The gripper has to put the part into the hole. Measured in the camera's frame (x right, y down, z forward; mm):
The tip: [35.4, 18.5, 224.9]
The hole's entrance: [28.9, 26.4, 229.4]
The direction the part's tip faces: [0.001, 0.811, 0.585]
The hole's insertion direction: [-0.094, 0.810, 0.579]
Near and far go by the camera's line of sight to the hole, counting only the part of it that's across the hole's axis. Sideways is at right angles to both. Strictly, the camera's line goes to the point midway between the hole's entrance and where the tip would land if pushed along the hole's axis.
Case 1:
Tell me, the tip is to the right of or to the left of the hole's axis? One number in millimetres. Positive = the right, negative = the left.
5.2
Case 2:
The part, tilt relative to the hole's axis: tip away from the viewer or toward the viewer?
Away
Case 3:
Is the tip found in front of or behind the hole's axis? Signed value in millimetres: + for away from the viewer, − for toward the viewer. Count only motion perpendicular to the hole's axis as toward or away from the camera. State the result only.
2.4
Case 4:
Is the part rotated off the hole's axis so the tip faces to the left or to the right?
Right
